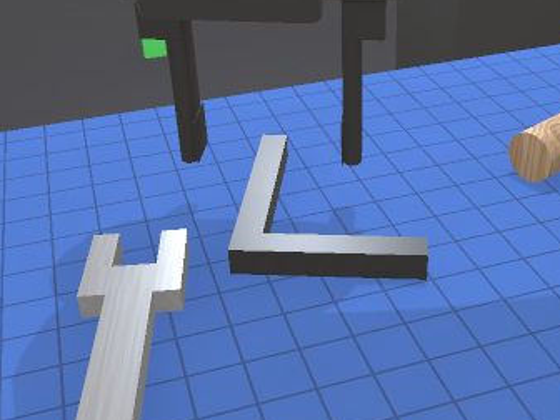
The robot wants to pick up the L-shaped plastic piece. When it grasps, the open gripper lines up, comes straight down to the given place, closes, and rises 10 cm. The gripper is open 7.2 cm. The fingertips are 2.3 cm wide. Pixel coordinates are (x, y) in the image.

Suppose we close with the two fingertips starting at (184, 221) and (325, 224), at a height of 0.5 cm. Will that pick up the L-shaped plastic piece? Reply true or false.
true
